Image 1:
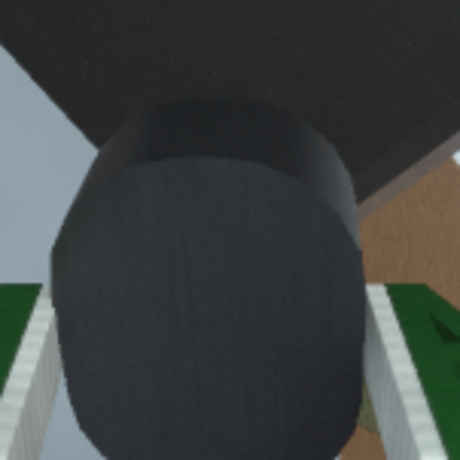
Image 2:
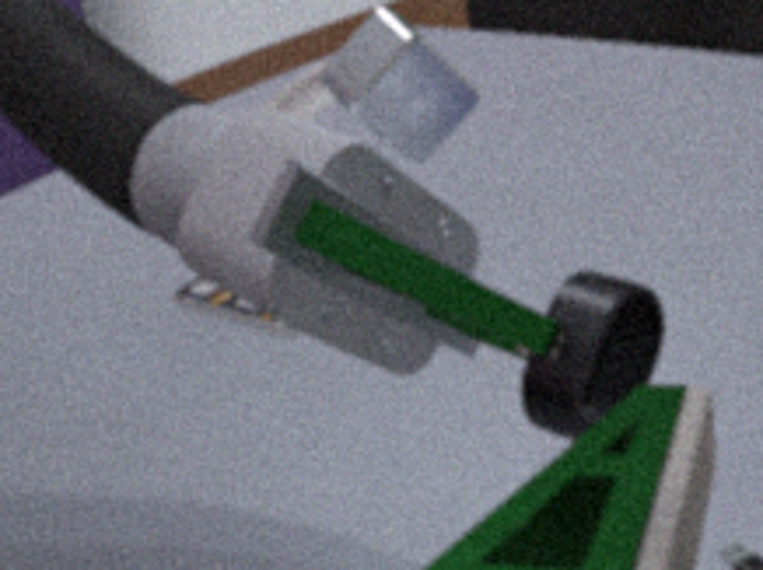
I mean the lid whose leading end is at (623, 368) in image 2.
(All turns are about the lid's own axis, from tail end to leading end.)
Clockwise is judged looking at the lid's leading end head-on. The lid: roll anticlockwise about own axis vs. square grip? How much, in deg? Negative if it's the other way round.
-3
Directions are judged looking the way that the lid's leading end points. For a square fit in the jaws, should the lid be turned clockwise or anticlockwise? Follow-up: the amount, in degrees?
clockwise, 3 deg
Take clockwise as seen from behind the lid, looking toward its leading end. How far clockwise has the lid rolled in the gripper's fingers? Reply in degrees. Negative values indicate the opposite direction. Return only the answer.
-3
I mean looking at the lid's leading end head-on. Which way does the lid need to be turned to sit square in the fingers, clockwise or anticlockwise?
anticlockwise
